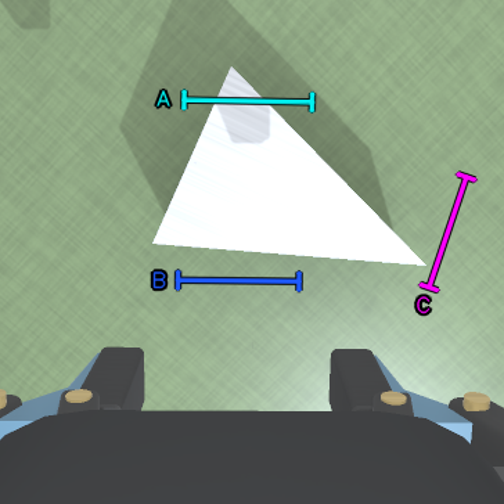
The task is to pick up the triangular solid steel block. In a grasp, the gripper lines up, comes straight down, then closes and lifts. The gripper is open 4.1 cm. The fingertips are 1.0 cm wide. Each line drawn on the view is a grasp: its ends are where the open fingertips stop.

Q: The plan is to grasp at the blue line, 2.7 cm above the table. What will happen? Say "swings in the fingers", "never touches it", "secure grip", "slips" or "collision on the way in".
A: never touches it
